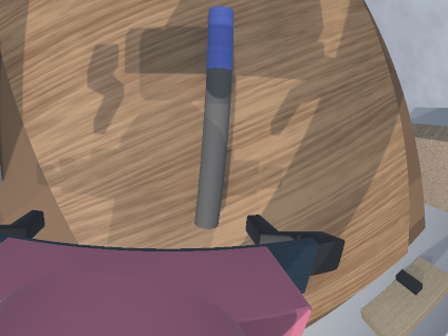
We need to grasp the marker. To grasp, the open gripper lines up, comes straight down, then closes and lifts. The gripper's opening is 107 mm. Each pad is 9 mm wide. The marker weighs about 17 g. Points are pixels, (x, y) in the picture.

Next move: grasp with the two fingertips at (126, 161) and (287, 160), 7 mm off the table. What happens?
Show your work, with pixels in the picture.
Way in: clear.
The fingers overlap it by 9 mm from their tips.
Width at the pads: 15 mm
Once gripped, the pads press on it head-on.
Weight: about 17 g
Center of mass: (216, 117), 28 mm horizontally from the middle of where it's gripped
The pads can hold that.
Answer: It's held firmly, and lifts cleanly.
